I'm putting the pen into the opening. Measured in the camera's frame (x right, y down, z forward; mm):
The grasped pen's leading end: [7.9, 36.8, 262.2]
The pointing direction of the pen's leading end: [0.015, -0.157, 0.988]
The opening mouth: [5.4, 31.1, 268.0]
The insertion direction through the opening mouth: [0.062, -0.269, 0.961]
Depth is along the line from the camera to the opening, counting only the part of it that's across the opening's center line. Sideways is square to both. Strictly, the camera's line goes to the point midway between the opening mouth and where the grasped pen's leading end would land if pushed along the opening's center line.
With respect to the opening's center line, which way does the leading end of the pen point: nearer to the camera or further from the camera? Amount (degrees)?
7° further
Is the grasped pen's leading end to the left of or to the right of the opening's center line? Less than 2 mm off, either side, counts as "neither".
Right
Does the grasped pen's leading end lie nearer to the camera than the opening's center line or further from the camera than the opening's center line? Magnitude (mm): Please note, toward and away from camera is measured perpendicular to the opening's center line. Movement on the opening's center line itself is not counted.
4 mm further
